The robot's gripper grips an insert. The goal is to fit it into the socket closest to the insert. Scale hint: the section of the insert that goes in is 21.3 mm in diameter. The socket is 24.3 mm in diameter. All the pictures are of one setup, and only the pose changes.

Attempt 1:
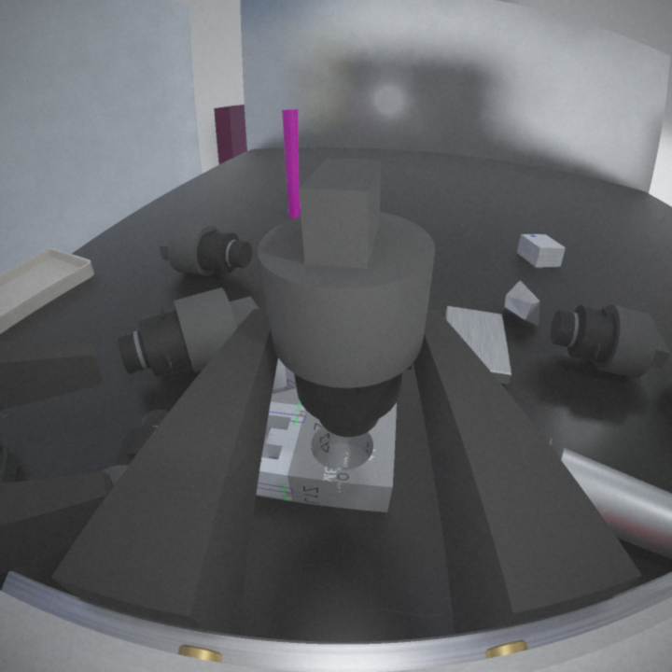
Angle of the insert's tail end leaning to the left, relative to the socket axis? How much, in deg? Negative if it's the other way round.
1

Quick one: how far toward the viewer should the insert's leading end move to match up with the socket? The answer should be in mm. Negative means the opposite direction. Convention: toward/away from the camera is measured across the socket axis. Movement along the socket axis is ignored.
-3.5

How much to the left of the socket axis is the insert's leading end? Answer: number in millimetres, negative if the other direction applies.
-2.2

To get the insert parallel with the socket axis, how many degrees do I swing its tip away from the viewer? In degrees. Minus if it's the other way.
-4
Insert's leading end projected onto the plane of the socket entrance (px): (347, 451)
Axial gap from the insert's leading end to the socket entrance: 22.0 mm

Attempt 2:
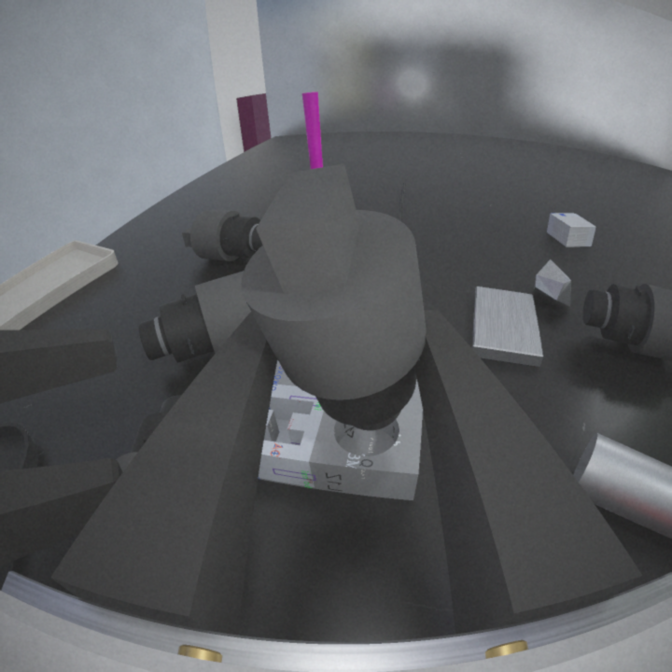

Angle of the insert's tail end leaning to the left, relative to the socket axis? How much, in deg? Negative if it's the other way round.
10

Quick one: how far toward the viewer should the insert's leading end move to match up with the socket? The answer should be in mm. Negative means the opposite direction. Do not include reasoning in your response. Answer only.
0.4

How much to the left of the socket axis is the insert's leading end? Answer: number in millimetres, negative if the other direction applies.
-2.3

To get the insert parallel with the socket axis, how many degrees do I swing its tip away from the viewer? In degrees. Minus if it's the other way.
-9
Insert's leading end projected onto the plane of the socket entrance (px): (372, 428)
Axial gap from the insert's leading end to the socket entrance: 13.2 mm

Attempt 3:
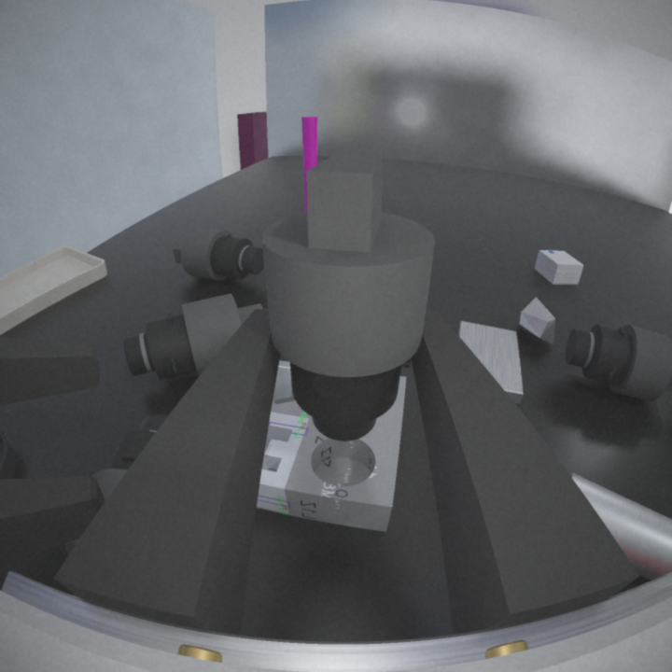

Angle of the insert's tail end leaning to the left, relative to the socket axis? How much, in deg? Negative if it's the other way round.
0

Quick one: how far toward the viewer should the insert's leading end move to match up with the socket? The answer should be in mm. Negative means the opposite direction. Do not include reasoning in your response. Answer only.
0.0

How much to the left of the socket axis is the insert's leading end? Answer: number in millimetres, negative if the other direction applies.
0.0

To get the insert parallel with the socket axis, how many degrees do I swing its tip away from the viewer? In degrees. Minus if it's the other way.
0
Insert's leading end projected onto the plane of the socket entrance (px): (343, 460)
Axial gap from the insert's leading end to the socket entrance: 23.1 mm

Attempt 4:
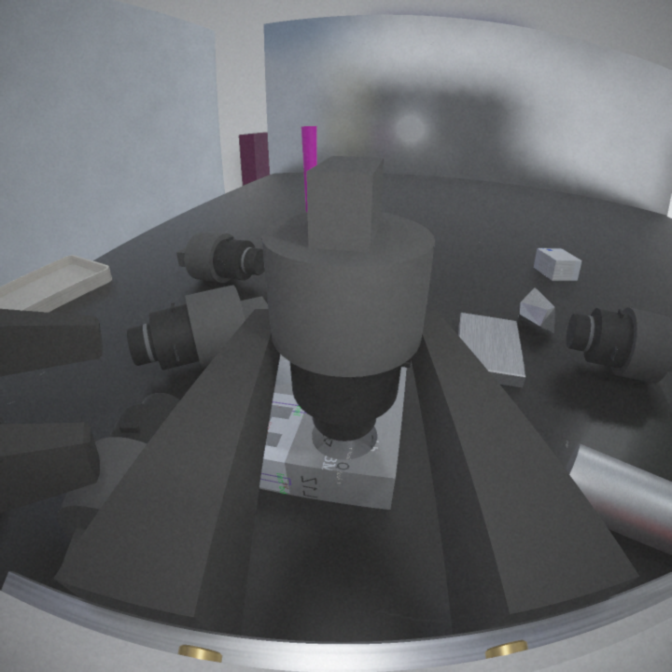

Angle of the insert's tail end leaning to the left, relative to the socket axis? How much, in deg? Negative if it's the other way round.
-1

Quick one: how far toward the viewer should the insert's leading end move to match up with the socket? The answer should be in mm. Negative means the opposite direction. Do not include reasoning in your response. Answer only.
-6.0

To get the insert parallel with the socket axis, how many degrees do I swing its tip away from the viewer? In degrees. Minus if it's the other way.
-3
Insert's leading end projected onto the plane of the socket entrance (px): (344, 446)
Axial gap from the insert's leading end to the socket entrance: 14.3 mm

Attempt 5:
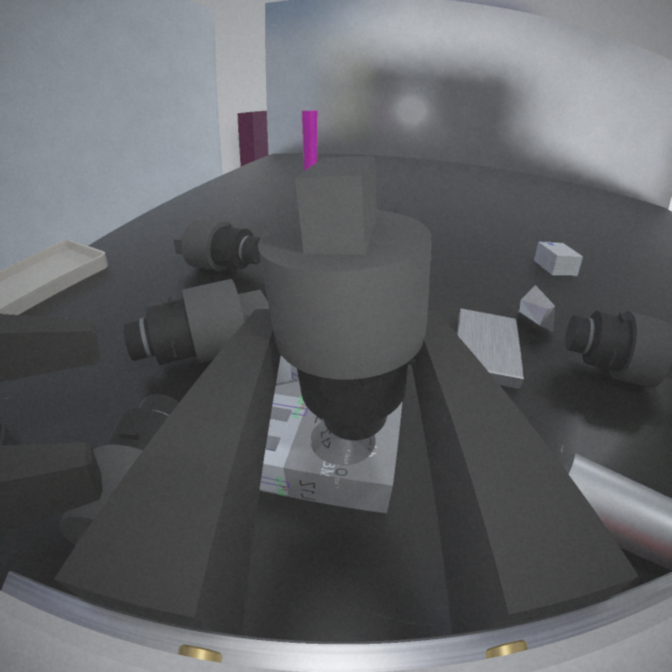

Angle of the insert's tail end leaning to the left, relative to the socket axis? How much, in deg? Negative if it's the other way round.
4

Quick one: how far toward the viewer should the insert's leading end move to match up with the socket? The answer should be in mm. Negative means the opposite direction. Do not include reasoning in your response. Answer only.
-3.9

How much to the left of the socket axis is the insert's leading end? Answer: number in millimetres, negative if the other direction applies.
-4.0

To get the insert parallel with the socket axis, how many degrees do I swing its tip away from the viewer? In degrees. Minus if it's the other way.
-1
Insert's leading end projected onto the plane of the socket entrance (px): (353, 447)
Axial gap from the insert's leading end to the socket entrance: 16.3 mm

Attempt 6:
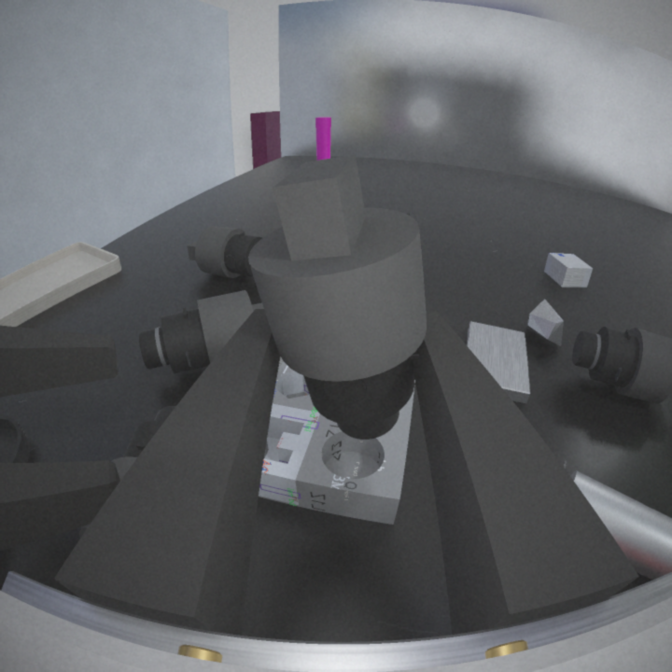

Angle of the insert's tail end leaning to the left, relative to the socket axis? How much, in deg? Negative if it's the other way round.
11

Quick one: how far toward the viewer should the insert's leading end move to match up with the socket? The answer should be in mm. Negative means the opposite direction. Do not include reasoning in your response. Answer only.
-3.1

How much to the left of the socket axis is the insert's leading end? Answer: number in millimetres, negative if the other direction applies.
-4.3

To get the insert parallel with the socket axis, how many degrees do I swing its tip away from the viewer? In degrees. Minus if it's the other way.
-2
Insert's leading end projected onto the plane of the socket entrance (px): (363, 460)
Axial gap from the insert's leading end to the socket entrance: 24.6 mm

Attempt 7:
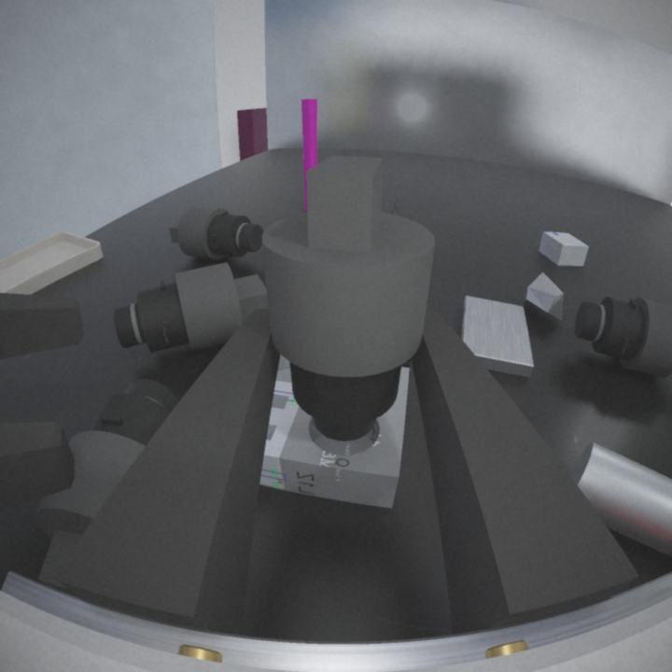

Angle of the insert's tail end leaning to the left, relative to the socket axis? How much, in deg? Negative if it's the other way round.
0

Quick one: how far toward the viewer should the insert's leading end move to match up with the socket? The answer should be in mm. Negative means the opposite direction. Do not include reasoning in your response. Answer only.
-0.1

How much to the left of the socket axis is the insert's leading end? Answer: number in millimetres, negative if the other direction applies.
0.0

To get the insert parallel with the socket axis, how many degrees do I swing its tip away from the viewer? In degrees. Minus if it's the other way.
0
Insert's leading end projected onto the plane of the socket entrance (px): (344, 427)
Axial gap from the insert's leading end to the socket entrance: 4.8 mm

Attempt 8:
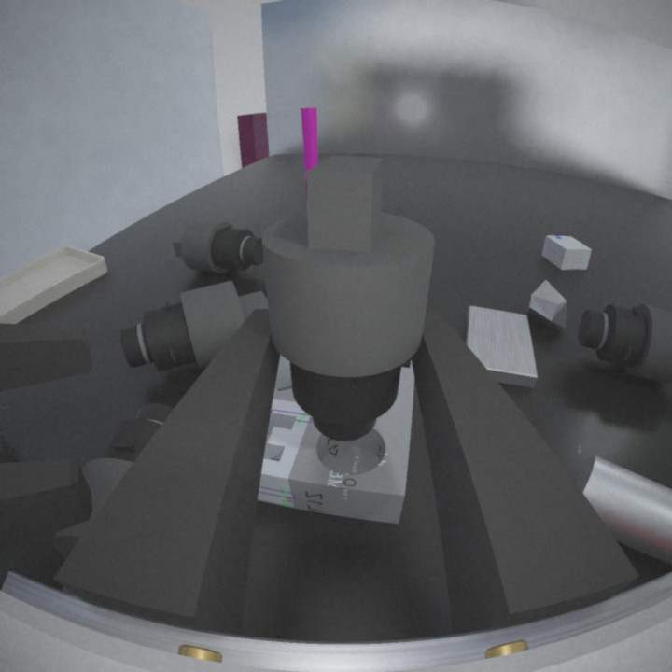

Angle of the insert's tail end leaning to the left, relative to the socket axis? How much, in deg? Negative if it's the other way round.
-2

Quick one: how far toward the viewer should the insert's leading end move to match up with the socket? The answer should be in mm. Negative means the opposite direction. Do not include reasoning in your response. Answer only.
2.6

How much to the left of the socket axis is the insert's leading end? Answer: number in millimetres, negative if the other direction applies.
2.1

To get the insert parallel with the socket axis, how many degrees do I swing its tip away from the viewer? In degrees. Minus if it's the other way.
0
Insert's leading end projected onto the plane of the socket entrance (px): (344, 441)
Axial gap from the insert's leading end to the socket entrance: 12.1 mm
